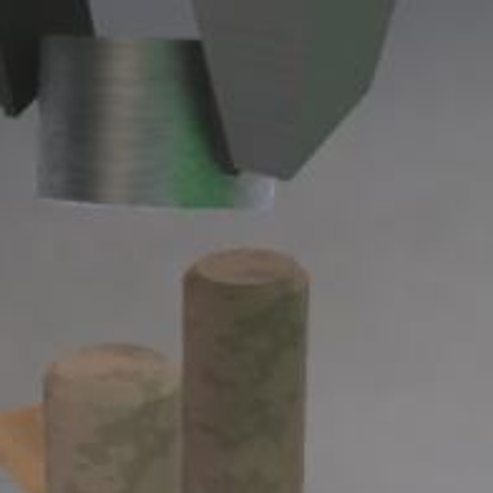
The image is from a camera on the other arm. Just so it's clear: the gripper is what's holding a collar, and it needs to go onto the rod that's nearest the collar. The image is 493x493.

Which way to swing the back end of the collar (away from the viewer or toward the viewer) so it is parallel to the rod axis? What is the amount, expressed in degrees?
16° toward
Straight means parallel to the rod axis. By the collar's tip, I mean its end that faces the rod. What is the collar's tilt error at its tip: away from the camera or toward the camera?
The tip is off by 16° toward the camera.
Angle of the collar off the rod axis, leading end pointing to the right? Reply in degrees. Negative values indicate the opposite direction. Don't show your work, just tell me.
-4
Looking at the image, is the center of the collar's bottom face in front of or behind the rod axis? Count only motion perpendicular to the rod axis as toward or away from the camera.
In front
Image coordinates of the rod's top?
(111, 364)
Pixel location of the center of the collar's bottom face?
(151, 203)
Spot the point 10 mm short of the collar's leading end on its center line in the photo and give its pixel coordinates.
(160, 64)
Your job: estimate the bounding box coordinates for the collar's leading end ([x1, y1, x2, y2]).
[32, 194, 271, 213]
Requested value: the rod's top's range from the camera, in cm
15.2 cm
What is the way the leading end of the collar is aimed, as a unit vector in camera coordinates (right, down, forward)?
[-0.04, 0.98, 0.18]
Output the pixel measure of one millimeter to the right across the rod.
13.2
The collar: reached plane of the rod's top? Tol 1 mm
No
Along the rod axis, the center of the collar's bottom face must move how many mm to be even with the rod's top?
13.3 mm
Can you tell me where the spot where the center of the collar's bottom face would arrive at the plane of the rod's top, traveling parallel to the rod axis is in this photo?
(152, 370)
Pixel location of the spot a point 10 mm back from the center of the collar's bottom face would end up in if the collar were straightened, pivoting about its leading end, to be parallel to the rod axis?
(150, 69)
